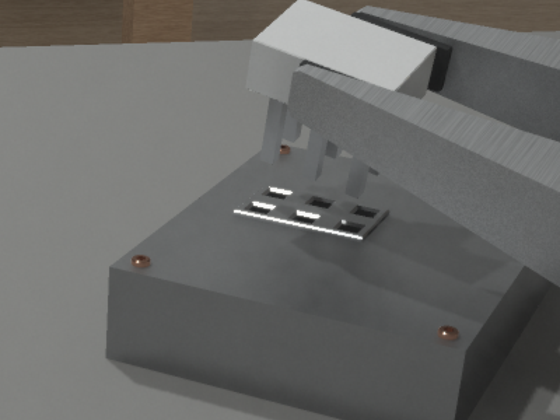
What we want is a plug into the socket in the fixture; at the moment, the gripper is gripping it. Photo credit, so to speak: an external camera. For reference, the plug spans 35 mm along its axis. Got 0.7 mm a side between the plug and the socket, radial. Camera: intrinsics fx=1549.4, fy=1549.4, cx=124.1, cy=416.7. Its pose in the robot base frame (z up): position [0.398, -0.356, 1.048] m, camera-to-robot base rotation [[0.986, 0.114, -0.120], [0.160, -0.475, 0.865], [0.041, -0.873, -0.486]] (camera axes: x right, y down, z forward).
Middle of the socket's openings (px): (312, 209)
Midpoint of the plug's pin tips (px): (322, 164)
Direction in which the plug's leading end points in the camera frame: [-0.07, 0.71, 0.70]
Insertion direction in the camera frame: [-0.04, 0.87, 0.49]
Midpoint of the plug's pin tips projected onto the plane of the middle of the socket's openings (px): (317, 203)
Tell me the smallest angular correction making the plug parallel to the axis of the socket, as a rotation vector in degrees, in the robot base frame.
[-15, -4, 0]
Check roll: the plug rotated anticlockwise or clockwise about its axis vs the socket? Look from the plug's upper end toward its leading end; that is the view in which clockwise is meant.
Clockwise
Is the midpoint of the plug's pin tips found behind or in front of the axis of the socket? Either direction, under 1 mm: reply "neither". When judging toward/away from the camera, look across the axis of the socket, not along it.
Behind
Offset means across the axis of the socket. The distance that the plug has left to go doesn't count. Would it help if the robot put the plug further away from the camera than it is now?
No
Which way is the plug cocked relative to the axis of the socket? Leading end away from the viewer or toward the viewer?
Away
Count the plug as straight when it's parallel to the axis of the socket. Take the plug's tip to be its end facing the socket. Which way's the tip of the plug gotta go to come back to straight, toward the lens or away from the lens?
Toward
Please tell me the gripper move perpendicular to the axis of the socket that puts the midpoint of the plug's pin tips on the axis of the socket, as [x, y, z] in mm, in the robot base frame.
[-1.2, -5.1, 0.0]
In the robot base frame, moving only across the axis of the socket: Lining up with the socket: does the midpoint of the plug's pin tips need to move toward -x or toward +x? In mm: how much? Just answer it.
-x, 1 mm
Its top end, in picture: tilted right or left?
right
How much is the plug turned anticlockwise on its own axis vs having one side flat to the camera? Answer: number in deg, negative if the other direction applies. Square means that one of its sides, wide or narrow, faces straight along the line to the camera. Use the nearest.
-20
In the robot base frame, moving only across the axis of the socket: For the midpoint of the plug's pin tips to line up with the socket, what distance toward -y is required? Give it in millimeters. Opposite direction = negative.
5
